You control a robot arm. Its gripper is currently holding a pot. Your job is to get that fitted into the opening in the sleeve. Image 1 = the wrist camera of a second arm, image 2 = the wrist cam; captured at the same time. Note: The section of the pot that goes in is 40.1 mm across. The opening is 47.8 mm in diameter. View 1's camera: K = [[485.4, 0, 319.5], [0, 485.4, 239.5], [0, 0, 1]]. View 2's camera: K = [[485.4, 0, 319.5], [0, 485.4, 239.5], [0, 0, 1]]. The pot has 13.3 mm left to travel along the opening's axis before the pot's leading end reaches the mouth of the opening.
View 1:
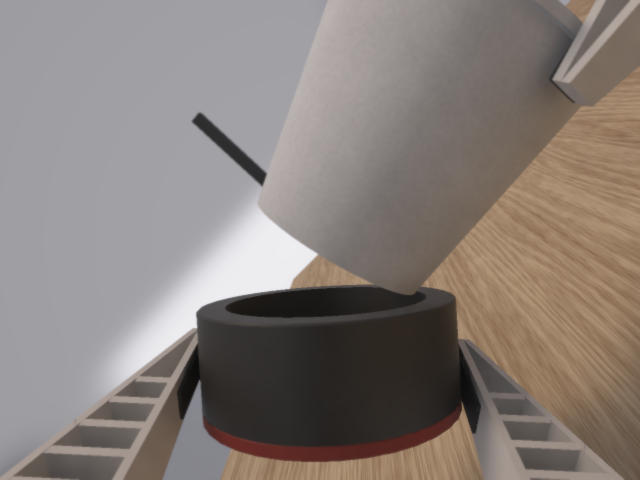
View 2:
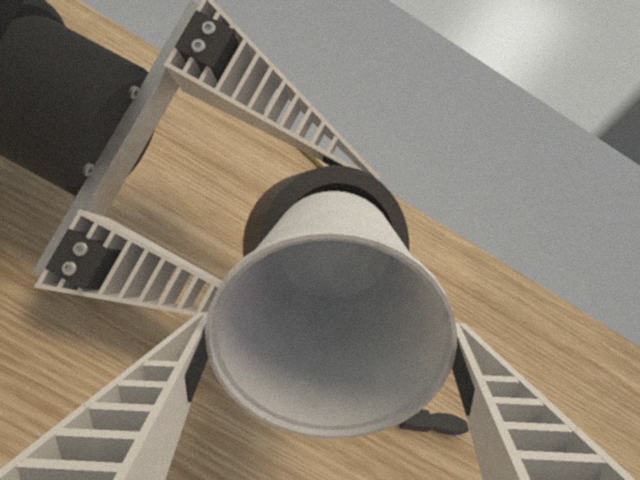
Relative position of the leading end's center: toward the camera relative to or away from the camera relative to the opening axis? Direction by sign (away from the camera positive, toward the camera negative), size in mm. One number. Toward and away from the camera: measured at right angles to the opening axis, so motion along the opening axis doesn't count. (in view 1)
-8

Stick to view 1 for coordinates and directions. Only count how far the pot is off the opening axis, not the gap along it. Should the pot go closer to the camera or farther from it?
Farther

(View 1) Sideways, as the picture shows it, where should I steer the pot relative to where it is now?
Further left

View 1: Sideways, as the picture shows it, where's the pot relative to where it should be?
Too far right

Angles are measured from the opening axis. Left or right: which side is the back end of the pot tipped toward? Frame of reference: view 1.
Right

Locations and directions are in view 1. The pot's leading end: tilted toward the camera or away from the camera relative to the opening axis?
Away

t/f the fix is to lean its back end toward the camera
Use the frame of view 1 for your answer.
false
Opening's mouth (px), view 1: (325, 299)
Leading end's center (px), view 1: (337, 244)
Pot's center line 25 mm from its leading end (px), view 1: (395, 145)
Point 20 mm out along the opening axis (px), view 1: (320, 216)
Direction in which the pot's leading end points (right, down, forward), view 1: [-0.49, 0.85, 0.18]
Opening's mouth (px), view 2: (340, 248)
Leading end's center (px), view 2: (333, 248)
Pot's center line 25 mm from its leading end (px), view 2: (332, 286)
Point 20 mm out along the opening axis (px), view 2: (365, 250)
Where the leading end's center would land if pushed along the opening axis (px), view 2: (318, 246)
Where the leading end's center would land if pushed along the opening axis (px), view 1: (340, 303)
